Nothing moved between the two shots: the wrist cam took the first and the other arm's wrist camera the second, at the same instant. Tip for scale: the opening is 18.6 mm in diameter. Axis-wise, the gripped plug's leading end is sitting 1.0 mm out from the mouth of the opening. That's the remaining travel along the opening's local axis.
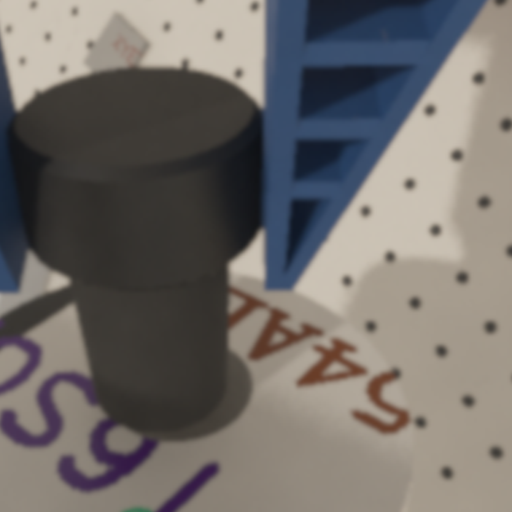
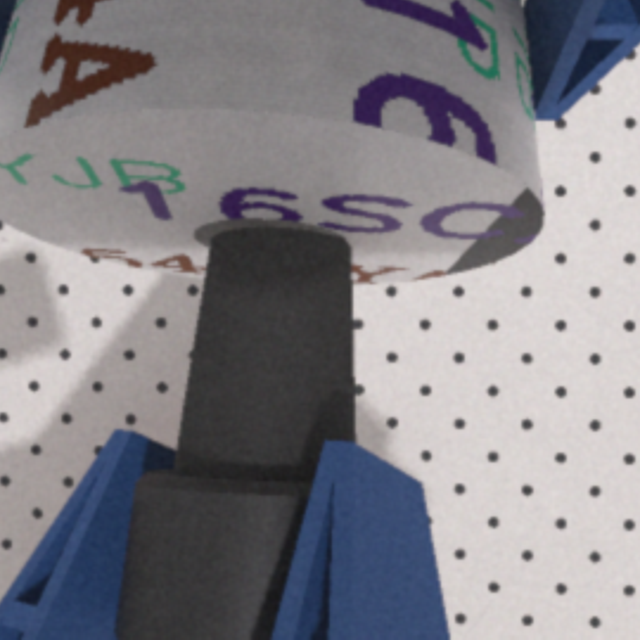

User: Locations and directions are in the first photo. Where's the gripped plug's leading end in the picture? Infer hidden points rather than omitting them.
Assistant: x=161, y=383
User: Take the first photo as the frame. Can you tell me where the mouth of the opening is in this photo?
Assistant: x=179, y=385
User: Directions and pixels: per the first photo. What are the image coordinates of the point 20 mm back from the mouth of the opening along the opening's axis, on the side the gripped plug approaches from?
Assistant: x=168, y=255
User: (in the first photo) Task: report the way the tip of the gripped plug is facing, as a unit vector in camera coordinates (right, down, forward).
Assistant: [0.04, 0.83, 0.56]
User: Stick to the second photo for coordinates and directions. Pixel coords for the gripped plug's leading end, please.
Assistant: x=281, y=246
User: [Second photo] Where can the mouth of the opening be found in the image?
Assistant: x=271, y=241
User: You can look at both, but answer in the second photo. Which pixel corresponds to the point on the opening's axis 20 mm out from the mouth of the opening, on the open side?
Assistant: x=255, y=427
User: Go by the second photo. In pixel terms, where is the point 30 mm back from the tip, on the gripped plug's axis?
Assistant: x=259, y=554
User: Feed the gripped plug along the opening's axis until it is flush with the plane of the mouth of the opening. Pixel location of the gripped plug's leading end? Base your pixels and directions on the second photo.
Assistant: x=281, y=237
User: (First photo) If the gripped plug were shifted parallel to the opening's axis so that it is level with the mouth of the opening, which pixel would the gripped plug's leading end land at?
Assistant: x=161, y=389
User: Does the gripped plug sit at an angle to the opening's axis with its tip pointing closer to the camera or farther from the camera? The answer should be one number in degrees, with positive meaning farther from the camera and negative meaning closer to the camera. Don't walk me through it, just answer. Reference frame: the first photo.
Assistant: -1
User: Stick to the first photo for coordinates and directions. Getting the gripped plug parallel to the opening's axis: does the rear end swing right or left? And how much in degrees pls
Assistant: 0°
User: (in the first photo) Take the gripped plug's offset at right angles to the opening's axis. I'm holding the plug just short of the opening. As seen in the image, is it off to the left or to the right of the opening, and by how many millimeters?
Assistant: To the left, 2 mm
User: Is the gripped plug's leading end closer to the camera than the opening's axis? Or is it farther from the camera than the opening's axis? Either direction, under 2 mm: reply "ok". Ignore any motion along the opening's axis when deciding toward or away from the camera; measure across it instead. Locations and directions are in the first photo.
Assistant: ok
